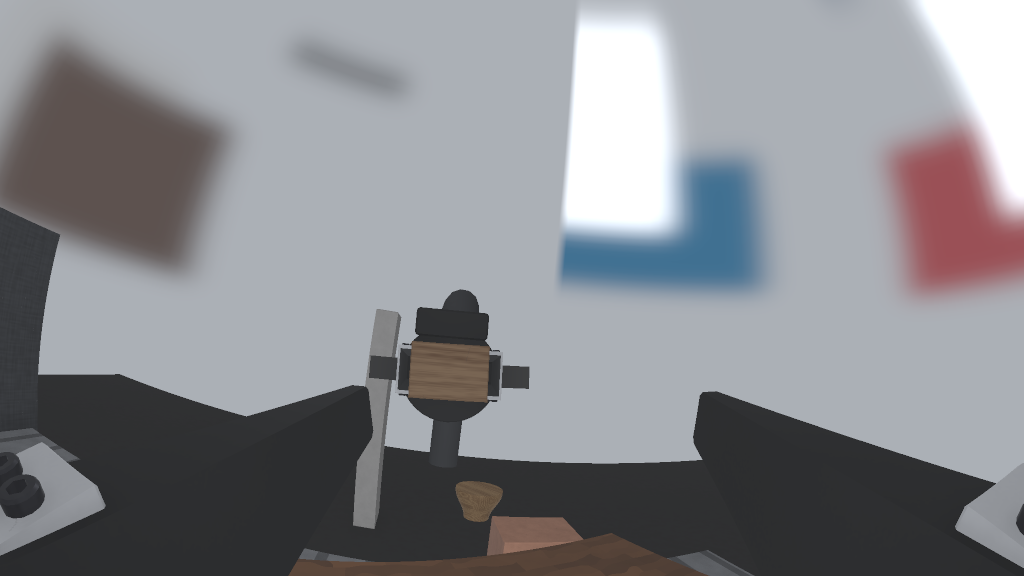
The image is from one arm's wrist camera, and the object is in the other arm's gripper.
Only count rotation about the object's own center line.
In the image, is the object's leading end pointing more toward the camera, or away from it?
toward

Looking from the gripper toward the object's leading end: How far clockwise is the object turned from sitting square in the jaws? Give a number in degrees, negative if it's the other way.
0

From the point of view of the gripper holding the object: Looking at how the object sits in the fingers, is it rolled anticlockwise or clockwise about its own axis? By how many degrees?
0 degrees
